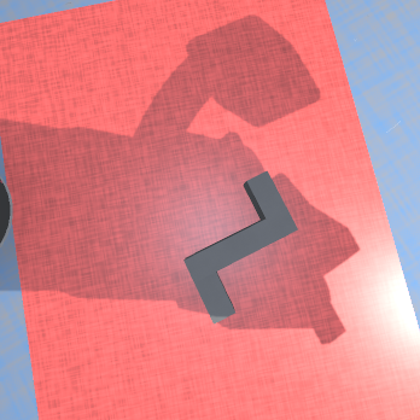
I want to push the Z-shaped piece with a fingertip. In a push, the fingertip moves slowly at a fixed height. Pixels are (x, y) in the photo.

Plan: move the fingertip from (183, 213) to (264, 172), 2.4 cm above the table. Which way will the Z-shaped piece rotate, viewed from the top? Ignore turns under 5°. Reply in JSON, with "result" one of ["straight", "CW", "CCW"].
{"result": "CW"}
